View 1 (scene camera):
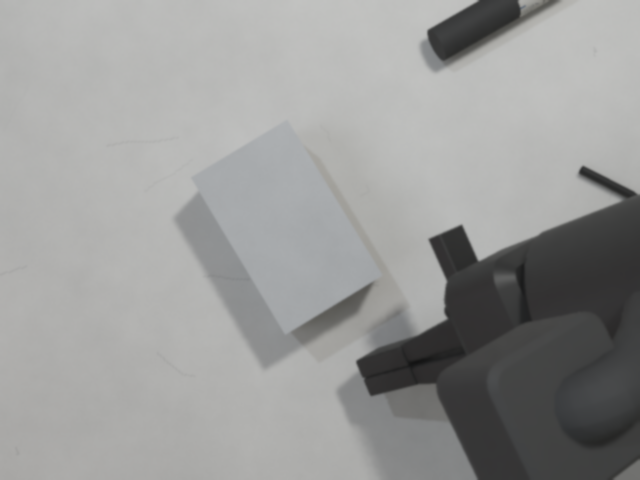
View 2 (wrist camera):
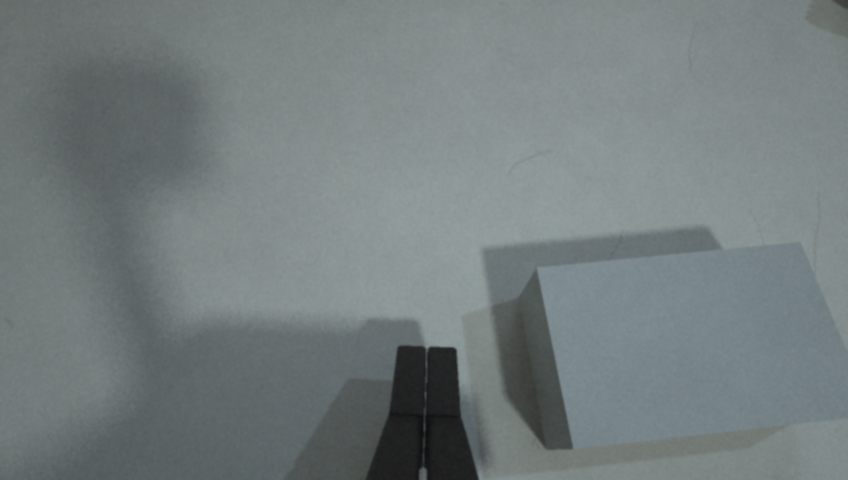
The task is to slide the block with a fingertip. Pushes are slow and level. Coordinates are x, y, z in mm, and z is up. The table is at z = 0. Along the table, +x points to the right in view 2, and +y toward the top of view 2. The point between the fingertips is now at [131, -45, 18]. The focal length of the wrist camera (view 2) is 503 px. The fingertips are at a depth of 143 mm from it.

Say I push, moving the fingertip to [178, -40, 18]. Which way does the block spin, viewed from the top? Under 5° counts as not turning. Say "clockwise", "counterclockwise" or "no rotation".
no rotation
